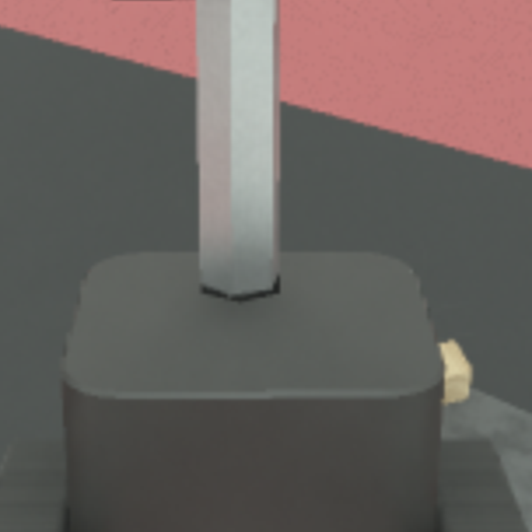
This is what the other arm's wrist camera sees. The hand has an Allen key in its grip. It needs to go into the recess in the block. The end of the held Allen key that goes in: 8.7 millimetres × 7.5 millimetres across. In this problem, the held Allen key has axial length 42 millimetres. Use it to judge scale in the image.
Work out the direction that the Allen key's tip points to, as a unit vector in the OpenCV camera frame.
[0.00, 0.92, 0.40]
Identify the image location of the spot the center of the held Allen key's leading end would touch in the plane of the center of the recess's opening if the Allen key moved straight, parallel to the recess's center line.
(239, 283)
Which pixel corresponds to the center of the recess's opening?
(240, 283)
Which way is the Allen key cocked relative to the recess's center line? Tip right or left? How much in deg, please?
0°
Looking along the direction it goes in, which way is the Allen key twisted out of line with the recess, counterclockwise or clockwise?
It's twisted 10° clockwise out of line.
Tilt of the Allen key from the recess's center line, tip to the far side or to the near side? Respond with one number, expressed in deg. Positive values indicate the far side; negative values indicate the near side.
0
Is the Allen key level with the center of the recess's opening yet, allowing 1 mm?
Yes
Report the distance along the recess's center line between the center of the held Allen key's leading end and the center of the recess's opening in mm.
0 mm
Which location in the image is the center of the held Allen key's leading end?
(239, 282)
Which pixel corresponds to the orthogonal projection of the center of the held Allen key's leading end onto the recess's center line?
(240, 282)
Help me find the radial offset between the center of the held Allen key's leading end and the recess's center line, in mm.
0 mm
